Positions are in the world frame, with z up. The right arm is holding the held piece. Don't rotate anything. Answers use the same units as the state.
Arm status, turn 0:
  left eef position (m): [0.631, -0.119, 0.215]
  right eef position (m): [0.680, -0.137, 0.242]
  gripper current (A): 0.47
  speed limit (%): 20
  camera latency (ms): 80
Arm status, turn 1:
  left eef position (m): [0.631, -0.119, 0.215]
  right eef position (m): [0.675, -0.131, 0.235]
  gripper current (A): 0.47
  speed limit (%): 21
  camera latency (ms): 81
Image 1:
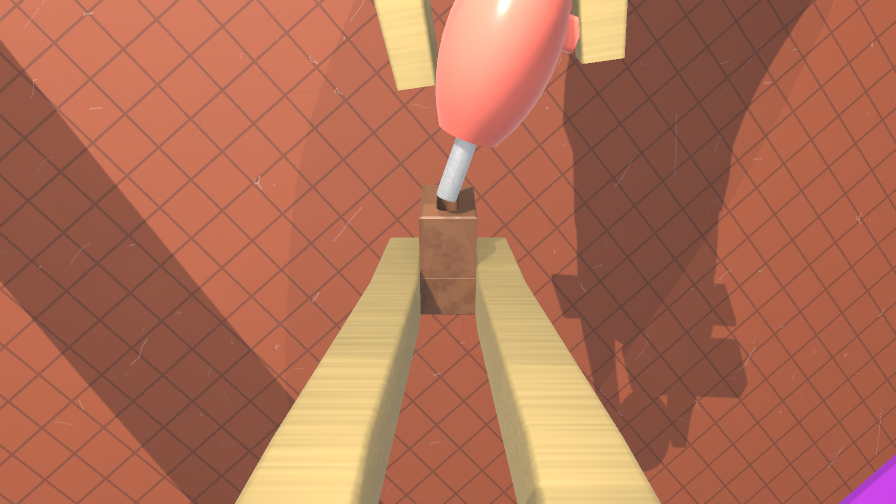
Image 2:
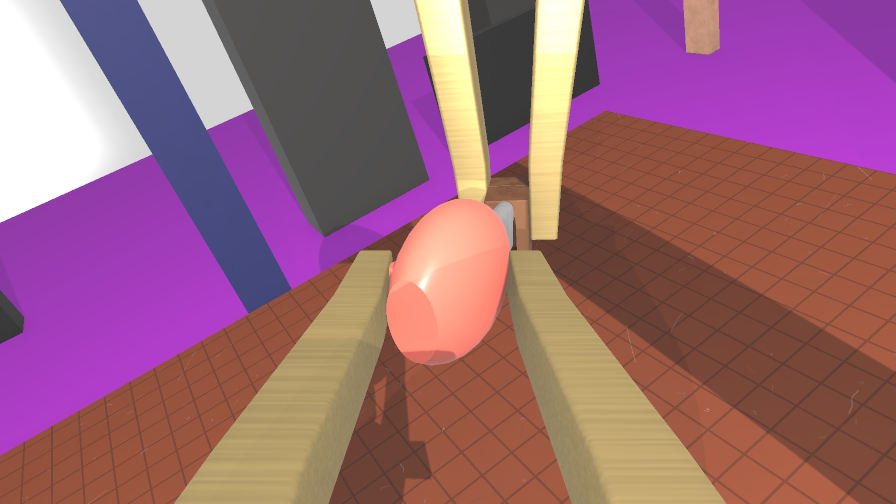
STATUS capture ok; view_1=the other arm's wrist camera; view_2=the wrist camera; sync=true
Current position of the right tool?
[0.675, -0.131, 0.235]
